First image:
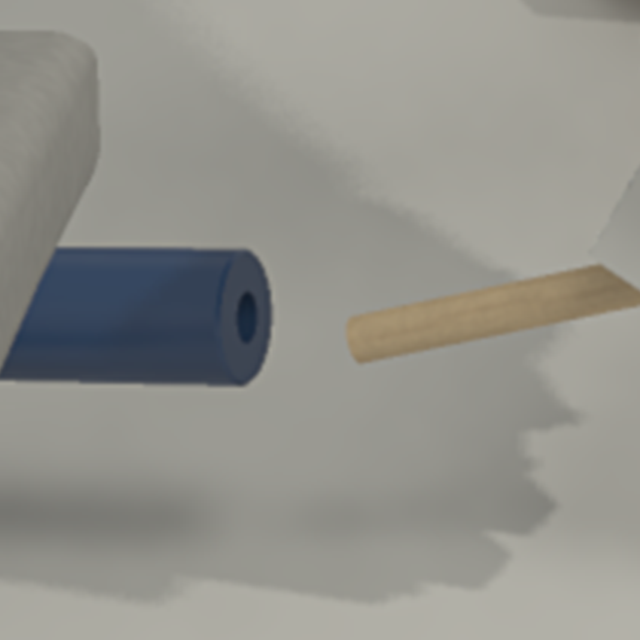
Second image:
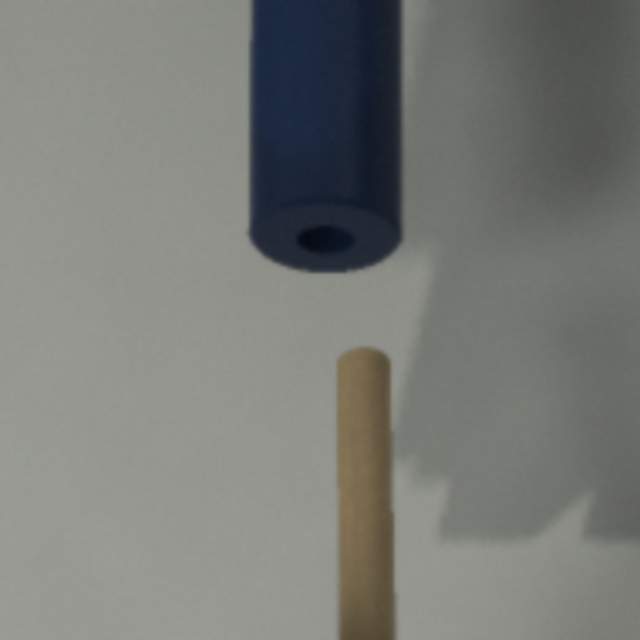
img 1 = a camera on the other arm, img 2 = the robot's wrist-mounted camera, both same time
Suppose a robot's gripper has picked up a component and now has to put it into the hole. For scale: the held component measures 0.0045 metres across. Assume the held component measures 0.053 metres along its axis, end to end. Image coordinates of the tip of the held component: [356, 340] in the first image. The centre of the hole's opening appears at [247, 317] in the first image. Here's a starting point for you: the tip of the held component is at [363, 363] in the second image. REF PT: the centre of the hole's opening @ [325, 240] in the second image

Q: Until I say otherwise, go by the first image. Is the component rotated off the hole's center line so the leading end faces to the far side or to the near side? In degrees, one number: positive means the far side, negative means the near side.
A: 3

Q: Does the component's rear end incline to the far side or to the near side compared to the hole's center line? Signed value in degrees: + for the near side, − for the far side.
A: 3

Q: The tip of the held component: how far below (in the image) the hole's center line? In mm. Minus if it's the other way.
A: 1.9

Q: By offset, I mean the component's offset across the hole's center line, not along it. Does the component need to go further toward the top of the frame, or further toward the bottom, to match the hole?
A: Further toward the top

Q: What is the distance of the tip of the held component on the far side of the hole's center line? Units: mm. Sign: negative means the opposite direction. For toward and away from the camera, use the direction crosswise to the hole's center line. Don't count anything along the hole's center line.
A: 3.8

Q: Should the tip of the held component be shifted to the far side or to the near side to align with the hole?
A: near side

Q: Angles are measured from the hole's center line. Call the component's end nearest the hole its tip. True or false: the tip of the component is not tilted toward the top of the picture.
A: True

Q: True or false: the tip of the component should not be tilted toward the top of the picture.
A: False

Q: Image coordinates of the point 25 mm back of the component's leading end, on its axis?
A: [607, 287]

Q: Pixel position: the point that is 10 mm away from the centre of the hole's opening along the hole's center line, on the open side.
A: [348, 319]

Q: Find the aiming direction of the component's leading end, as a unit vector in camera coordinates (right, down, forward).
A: [-0.91, 0.21, 0.35]

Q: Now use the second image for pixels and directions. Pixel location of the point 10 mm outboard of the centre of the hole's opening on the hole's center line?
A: [325, 357]

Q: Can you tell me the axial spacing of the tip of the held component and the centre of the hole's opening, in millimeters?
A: 9.3 mm

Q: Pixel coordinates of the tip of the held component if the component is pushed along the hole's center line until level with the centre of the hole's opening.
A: [363, 256]

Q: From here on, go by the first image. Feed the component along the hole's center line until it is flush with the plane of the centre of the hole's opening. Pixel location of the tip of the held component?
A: [263, 338]

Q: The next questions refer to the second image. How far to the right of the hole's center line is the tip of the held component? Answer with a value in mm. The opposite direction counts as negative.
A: 3.2

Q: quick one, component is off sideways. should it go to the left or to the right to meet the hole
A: to the left

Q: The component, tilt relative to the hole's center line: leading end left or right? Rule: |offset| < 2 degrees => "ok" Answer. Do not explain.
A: ok
